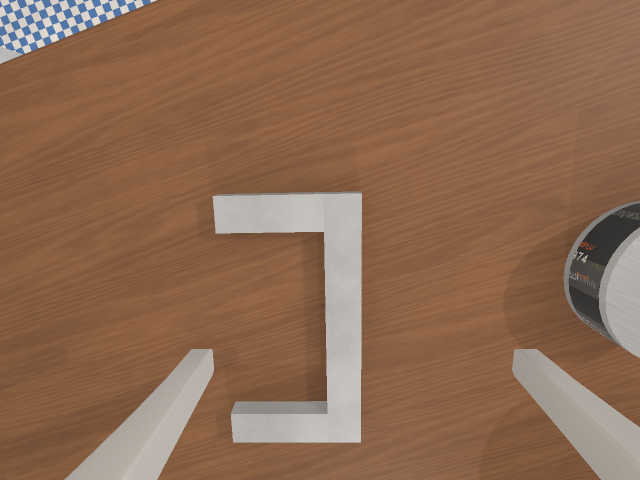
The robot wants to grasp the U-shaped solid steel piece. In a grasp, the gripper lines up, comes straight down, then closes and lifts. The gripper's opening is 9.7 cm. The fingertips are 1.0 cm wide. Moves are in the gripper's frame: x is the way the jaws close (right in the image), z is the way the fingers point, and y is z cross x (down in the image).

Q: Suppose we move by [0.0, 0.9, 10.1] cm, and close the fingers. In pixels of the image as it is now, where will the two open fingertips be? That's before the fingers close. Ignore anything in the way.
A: [265, 284] and [428, 283]

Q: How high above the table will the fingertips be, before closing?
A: 0.8 cm

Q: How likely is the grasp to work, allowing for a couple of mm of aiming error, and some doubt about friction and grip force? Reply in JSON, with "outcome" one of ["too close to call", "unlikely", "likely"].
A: {"outcome": "too close to call"}

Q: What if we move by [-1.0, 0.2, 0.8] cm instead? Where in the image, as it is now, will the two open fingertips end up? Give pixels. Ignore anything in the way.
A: [192, 352] and [471, 352]

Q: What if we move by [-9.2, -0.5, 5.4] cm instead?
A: [55, 288] and [259, 288]

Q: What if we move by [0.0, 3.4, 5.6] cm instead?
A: [253, 361] and [450, 362]

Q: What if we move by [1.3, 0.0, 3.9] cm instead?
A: [272, 311] and [500, 310]
